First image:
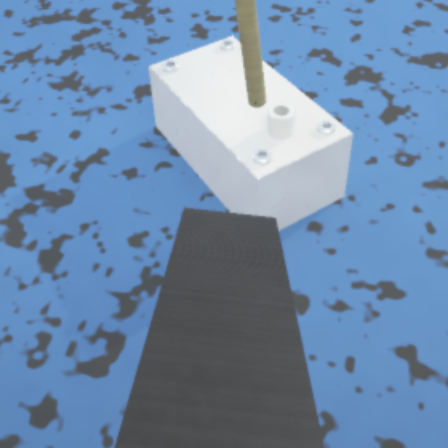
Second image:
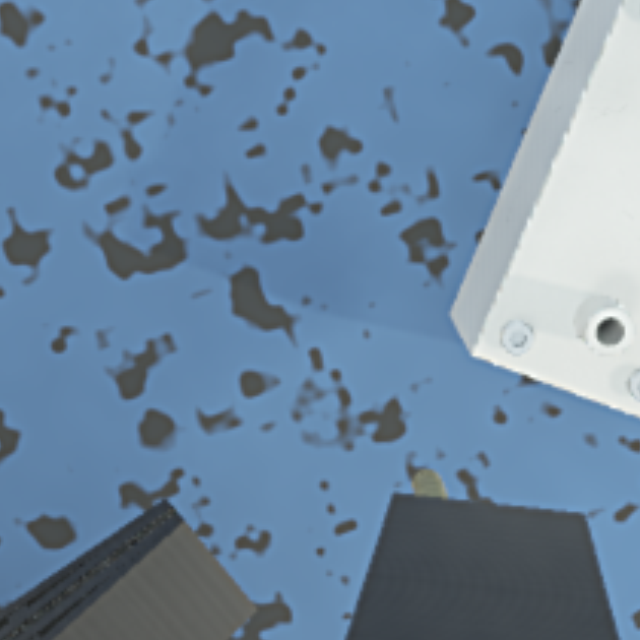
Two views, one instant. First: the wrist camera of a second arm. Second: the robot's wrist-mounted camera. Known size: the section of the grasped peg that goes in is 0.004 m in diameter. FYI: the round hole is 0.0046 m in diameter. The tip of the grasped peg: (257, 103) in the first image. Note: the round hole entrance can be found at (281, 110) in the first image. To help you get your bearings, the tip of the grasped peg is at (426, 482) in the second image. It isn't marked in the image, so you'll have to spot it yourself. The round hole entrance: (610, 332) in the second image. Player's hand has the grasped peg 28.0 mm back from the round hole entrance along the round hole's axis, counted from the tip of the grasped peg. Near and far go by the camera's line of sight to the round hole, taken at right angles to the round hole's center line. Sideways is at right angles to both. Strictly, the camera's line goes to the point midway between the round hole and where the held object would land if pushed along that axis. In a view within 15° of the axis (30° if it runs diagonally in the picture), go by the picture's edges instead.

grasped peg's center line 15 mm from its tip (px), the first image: (250, 43)
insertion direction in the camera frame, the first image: [0.03, 0.77, 0.64]
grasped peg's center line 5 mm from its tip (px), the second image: (430, 492)
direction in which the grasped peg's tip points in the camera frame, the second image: [-0.11, -0.20, 0.97]
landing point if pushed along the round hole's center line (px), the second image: (406, 414)
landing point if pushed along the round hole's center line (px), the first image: (256, 194)
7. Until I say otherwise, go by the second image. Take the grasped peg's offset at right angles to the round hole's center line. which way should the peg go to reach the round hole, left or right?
right
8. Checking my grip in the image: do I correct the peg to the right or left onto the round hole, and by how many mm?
Right, 33.3 mm
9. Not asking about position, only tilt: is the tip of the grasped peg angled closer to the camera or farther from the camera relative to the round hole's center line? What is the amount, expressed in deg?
6° farther
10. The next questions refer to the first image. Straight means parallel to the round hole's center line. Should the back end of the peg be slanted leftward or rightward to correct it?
It should be slanted rightward.
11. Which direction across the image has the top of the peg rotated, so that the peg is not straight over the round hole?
Left
